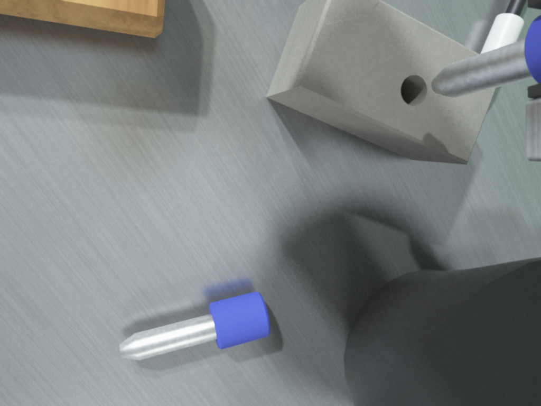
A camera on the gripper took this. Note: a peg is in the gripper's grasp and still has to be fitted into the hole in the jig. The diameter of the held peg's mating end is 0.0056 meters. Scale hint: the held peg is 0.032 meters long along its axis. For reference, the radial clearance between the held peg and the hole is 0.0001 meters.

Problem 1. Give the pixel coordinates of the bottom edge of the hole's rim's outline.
[415, 105]

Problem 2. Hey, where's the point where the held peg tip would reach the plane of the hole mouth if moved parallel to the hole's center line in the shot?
[409, 90]

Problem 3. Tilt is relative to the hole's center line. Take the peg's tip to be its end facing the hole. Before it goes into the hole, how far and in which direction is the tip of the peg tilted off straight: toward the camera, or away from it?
9.9° toward the camera

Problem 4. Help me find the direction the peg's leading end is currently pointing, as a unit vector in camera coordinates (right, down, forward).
[-0.41, -0.01, 0.91]

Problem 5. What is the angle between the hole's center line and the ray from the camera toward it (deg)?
33.5

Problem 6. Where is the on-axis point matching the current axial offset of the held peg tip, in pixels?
[441, 85]

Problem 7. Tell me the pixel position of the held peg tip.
[437, 85]

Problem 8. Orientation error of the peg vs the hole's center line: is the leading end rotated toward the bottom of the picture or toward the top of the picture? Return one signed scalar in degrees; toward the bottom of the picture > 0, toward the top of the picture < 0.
+5.0

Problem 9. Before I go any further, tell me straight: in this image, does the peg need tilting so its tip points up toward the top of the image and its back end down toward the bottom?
Yes

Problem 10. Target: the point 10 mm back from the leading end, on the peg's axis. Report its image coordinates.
[485, 71]

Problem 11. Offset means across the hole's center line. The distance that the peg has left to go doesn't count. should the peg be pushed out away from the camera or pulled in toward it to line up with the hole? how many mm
pushed out away from the camera, 0.9 mm

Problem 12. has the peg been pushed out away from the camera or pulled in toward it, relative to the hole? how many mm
pulled in toward the camera, 0.9 mm

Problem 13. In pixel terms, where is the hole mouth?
[413, 90]
